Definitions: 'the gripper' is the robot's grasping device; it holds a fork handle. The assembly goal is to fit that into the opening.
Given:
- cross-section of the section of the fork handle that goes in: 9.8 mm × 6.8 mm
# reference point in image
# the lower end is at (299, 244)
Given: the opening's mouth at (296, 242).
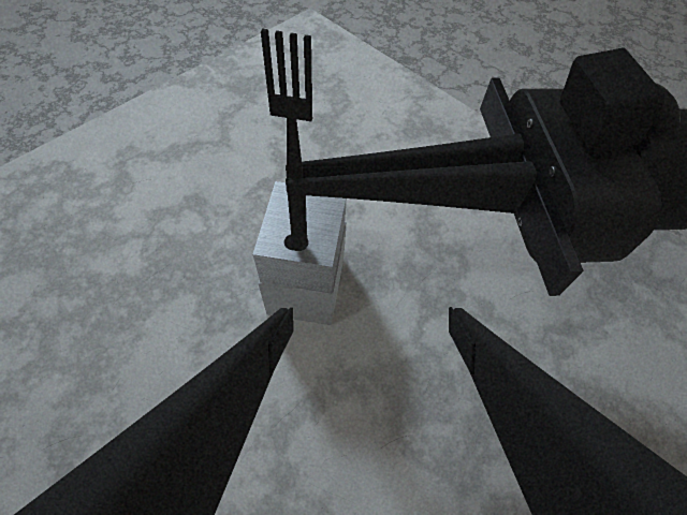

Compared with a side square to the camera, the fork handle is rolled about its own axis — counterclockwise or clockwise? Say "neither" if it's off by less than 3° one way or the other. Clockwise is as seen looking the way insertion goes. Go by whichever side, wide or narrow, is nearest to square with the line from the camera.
Clockwise

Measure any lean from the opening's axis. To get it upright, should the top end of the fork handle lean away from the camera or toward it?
toward

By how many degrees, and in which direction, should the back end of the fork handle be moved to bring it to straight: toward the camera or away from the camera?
2°, toward the camera

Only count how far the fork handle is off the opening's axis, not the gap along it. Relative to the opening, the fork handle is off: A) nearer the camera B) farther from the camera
A

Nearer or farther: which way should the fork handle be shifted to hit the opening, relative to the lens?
Farther

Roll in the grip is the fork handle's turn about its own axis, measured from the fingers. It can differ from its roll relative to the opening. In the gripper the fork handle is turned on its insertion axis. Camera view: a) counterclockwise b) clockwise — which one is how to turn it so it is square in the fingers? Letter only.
a

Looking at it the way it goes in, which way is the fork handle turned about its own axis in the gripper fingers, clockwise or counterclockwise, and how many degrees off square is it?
14° clockwise

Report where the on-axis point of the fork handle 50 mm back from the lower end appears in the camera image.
(296, 190)

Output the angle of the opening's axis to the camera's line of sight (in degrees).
33°

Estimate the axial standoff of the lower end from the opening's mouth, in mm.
1 mm

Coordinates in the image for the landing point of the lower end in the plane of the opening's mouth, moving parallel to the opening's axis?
(299, 245)

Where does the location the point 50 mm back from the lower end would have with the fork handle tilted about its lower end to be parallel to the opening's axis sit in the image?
(295, 193)
